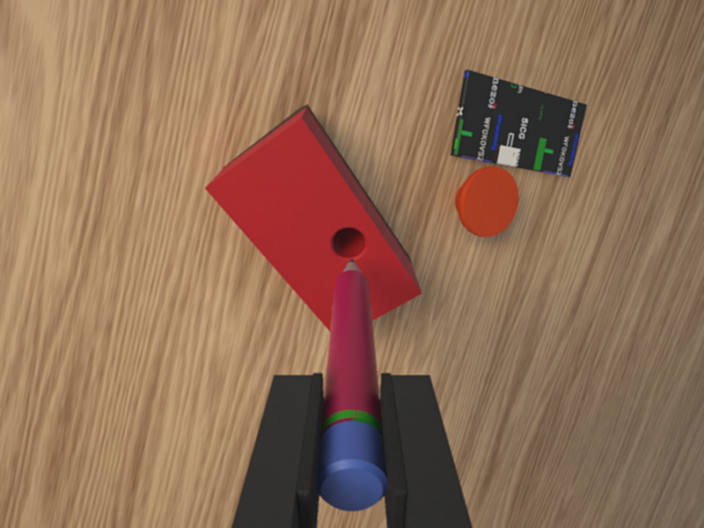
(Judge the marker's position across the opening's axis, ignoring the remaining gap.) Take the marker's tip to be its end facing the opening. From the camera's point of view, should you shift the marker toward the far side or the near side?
The near side
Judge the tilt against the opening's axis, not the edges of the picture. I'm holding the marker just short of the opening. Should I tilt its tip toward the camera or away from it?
Toward the camera.
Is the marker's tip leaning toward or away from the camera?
It's leaning away from the camera.
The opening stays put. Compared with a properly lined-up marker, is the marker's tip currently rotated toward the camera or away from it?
The tip is rotated 5.8° away from the camera.
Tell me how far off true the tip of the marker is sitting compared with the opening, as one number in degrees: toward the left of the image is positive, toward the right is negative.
-1.7°
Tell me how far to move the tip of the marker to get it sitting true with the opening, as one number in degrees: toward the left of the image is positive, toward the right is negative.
1.7°
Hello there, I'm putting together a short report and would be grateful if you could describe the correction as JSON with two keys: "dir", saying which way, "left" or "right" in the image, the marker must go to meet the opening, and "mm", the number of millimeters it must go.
{"dir": "left", "mm": 1}
